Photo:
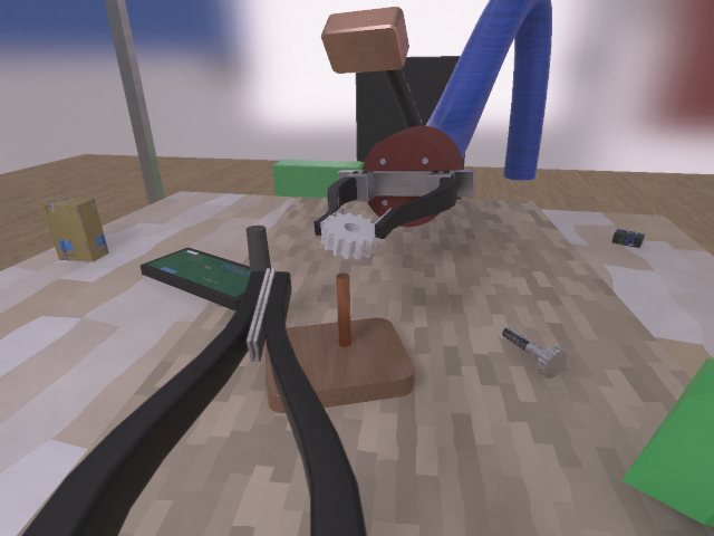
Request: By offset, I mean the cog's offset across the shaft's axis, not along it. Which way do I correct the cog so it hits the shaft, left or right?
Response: left
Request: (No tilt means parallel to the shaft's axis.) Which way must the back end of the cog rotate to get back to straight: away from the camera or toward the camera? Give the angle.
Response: Away from the camera, 12°
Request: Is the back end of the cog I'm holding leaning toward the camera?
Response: Yes.
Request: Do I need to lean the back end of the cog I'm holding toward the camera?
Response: No.
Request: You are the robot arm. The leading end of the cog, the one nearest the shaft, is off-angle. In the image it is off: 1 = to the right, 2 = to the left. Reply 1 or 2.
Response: 2
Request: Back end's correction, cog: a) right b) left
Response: b
